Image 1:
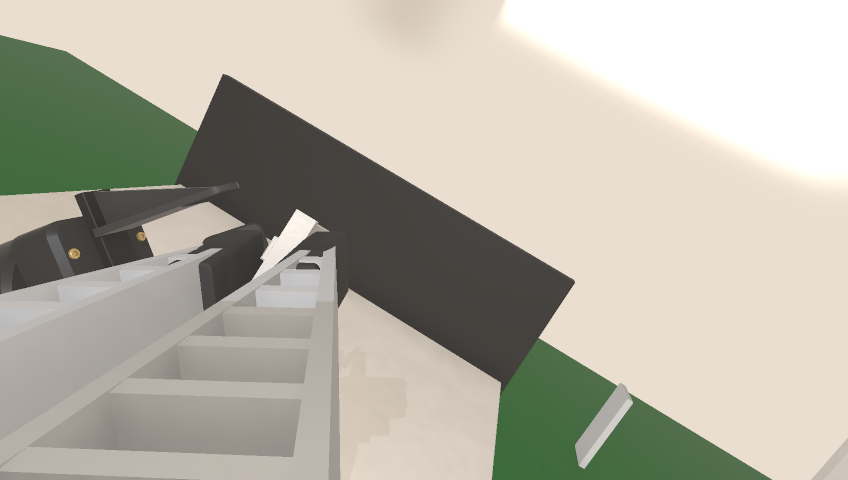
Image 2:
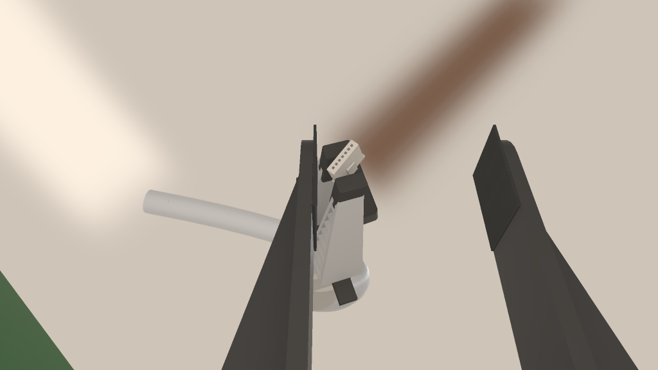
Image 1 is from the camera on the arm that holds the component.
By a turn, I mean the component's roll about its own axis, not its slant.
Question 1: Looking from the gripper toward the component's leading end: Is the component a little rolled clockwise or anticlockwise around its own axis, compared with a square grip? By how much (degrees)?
clockwise, 30 deg
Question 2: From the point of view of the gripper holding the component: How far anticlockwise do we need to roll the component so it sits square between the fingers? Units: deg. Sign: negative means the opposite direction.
30
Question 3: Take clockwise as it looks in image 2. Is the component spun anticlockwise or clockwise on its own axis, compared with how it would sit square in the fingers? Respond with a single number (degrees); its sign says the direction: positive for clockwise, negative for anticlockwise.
-30
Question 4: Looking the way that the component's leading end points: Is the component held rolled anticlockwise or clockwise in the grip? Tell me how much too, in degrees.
clockwise, 30 deg
